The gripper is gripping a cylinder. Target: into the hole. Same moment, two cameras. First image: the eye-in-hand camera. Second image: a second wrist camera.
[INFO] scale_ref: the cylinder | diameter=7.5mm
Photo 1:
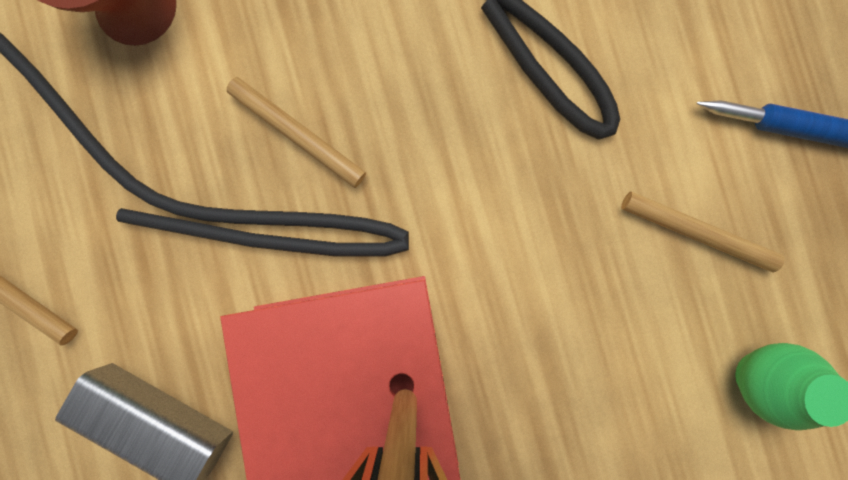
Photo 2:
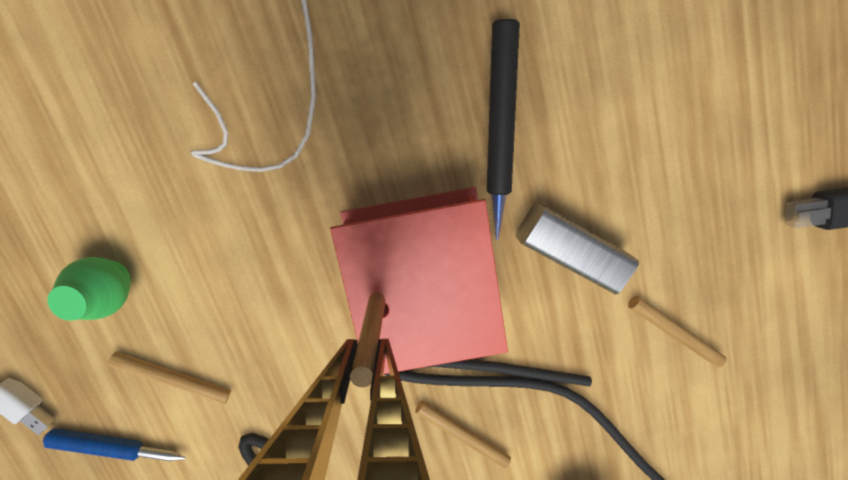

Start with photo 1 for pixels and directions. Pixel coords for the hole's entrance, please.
(401, 386)

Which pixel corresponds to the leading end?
(405, 401)

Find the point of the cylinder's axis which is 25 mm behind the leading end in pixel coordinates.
(401, 429)

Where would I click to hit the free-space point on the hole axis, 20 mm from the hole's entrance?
(397, 405)

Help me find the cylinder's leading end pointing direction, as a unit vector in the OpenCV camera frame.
[0.00, 0.04, 1.00]

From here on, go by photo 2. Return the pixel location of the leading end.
(377, 300)

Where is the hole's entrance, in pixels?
(380, 310)

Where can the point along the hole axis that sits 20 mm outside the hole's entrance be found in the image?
(376, 330)

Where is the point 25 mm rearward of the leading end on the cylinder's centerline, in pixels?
(372, 325)

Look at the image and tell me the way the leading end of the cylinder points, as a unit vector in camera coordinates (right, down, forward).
[-0.02, -0.27, 0.96]

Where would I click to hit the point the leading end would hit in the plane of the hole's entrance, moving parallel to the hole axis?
(377, 300)

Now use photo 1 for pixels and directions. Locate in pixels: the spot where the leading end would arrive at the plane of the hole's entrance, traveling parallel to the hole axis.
(405, 401)

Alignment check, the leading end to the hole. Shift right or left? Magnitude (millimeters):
2 mm left

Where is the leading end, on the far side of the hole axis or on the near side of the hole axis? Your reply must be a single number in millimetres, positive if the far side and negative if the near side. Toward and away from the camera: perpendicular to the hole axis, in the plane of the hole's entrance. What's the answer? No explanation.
4

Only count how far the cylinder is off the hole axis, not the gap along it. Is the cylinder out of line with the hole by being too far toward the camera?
No

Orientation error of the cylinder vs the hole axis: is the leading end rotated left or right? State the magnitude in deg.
0 deg

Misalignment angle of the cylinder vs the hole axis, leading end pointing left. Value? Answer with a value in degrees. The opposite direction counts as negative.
0

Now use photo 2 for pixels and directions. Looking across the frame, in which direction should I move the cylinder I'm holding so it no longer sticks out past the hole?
To the right.

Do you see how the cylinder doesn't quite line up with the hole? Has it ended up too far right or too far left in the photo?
It's ended up too far left.
